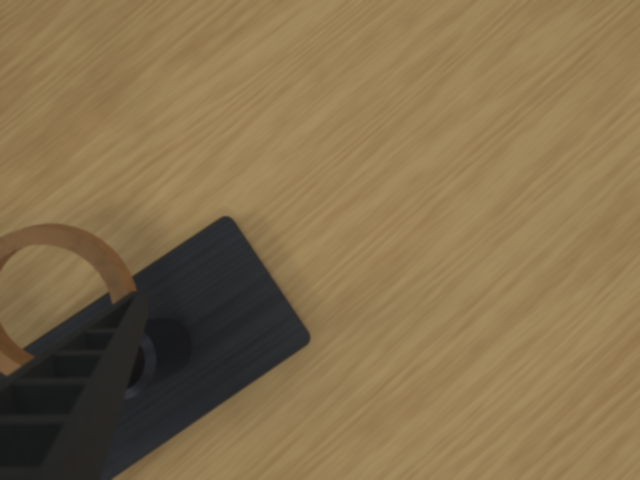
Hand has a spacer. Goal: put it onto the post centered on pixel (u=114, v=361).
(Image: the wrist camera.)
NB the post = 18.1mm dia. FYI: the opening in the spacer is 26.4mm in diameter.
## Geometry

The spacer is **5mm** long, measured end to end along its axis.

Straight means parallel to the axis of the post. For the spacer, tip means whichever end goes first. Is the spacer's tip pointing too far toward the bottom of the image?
No
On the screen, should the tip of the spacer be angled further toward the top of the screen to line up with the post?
No
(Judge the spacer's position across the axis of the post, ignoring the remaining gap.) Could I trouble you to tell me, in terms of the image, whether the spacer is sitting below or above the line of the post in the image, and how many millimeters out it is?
Above, 14.4 mm
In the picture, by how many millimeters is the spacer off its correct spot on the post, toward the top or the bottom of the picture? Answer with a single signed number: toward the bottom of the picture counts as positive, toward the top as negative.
-14.4 mm
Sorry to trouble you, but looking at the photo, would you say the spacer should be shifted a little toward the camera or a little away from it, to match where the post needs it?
toward
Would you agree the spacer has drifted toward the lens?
No
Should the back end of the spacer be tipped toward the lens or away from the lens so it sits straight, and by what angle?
Toward the lens, 3°
